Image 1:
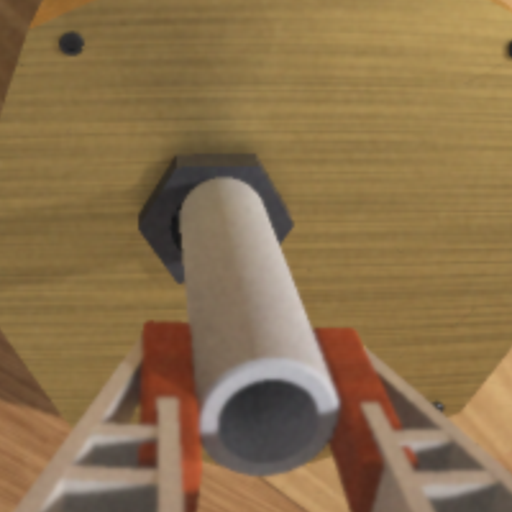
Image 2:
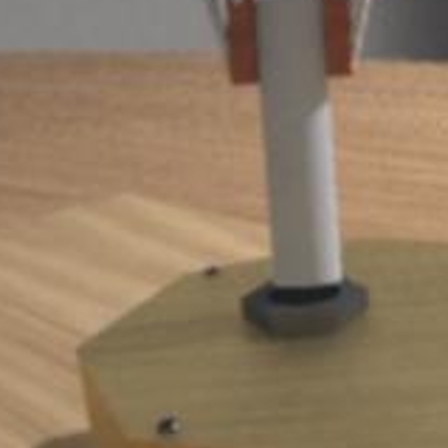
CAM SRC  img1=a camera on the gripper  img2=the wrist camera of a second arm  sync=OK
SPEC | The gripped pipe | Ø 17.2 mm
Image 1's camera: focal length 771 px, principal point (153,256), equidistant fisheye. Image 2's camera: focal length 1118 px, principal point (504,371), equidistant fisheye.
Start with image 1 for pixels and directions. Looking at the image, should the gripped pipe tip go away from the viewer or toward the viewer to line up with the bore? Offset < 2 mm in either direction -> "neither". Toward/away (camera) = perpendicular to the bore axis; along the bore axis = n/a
Away
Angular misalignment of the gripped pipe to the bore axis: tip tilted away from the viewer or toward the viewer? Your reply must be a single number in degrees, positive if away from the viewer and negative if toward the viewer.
11
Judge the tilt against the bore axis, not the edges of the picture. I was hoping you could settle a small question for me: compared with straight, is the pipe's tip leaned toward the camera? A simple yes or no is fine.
No
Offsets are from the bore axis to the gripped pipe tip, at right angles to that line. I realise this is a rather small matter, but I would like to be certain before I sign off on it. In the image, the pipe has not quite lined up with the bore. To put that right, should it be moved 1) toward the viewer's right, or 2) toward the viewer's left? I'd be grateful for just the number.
2
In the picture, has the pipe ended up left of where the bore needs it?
No
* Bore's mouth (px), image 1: (216,227)
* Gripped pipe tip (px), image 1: (222,218)
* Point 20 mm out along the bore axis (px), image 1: (224,284)
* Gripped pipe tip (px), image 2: (307,281)
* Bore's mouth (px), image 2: (304,292)
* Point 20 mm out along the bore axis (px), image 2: (297,215)
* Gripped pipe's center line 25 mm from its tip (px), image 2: (300,182)
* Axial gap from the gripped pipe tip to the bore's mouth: 1.8 mm
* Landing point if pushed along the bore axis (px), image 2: (308,288)
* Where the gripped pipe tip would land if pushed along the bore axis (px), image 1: (221,213)
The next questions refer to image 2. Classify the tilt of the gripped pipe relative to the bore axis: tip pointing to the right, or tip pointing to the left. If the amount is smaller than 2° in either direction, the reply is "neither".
neither
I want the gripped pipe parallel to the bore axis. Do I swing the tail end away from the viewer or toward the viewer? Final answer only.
Toward
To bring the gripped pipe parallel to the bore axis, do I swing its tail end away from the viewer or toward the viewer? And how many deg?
11° toward
